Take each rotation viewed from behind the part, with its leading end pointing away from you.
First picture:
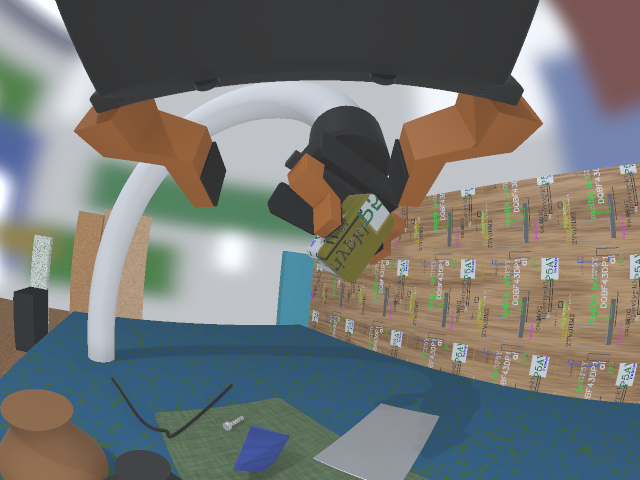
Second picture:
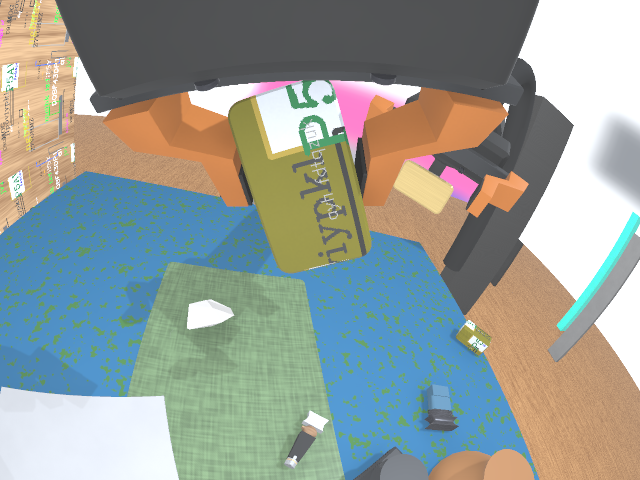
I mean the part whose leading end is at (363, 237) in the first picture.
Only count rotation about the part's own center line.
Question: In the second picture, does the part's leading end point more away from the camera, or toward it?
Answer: Away
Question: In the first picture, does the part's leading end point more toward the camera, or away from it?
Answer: Toward
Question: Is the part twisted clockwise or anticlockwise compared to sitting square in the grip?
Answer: Anticlockwise
